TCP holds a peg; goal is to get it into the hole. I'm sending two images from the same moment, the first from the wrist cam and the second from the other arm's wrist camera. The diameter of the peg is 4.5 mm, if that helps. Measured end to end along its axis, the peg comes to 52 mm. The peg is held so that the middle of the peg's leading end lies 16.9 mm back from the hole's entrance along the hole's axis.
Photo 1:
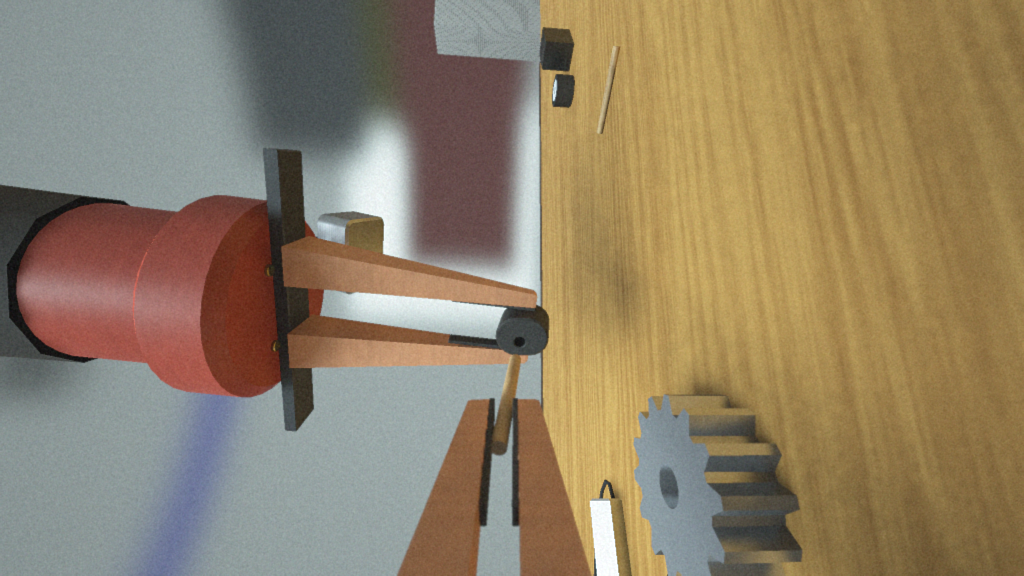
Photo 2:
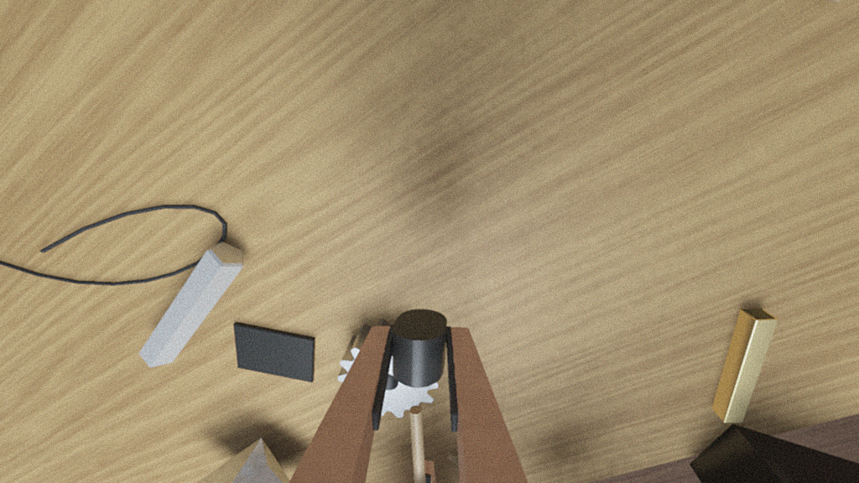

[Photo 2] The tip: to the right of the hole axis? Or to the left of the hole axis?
right
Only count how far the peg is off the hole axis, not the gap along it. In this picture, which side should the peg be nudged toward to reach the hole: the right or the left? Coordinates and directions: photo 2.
It should be nudged toward the left.
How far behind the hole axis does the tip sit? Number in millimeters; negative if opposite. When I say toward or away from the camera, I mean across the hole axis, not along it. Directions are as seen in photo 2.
-0.2
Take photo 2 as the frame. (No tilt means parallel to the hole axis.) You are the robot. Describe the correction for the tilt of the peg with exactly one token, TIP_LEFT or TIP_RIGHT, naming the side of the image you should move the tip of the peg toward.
TIP_RIGHT
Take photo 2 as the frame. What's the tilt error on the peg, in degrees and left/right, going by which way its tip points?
4.2° left
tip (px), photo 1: (515, 359)
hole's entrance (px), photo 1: (519, 342)
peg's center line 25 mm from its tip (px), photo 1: (509, 393)
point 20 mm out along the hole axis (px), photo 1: (514, 366)
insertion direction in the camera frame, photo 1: [0.12, -0.33, 0.94]
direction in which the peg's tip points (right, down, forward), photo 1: [0.09, -0.26, 0.96]
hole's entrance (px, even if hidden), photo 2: (413, 368)
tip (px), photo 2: (415, 409)
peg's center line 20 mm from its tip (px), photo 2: (418, 453)
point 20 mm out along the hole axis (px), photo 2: (411, 416)
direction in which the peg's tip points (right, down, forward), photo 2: [-0.04, -0.97, -0.24]
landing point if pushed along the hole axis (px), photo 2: (416, 369)
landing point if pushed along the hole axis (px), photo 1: (519, 339)
